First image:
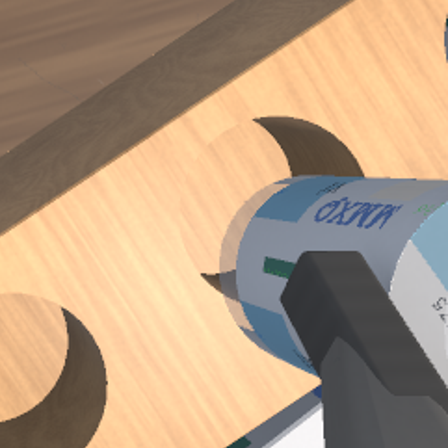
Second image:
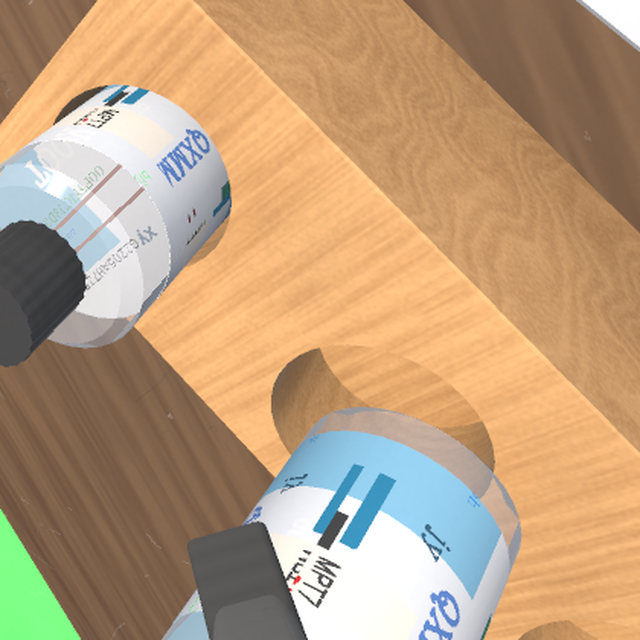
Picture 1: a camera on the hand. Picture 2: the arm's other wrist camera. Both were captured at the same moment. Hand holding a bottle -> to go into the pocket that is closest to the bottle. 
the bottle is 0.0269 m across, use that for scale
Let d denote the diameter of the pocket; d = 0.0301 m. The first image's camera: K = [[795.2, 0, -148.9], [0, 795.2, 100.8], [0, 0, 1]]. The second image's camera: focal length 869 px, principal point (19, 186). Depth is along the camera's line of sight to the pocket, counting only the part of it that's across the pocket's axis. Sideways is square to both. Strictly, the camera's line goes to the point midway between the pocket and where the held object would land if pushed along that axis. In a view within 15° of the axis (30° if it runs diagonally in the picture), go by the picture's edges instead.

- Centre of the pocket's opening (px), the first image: (275, 212)
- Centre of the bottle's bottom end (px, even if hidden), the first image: (304, 268)
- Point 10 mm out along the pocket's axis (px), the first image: (313, 225)
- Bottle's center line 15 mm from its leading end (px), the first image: (374, 284)
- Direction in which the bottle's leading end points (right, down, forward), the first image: [-0.02, 0.07, 1.00]
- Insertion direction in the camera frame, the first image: [-0.02, -0.04, 1.00]
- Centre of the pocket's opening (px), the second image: (374, 434)
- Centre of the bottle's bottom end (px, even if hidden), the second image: (409, 484)
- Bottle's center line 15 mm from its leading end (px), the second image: (363, 567)
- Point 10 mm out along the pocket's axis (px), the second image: (354, 482)
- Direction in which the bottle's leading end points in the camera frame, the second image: [0.64, -0.44, 0.63]
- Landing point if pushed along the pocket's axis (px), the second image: (425, 443)
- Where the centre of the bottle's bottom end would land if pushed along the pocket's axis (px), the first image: (272, 254)

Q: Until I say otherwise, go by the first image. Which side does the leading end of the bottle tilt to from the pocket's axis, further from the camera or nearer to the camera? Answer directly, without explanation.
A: Further

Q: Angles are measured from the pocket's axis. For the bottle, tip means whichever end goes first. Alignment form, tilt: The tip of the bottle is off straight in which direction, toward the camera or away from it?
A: The tip is off straight by 2° away from the camera.

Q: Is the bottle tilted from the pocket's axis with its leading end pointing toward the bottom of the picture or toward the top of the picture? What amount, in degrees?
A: Down, 6 degrees

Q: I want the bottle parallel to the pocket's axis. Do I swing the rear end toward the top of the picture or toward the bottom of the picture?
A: Down
